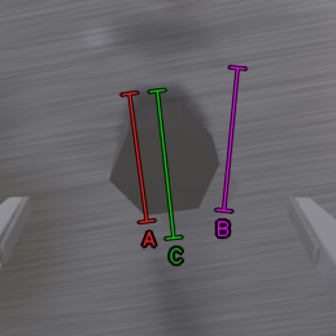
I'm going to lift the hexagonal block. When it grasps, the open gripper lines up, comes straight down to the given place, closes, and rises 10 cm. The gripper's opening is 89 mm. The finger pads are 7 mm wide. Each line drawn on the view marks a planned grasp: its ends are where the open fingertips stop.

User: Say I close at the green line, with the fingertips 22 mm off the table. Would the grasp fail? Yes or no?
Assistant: No
